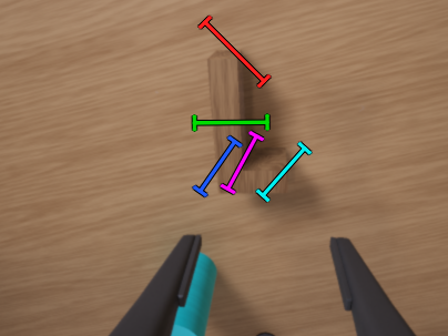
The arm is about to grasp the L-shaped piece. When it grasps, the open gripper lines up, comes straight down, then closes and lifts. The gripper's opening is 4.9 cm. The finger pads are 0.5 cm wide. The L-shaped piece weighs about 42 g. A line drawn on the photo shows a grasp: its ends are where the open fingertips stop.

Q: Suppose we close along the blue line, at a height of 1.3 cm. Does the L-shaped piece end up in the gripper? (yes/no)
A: no
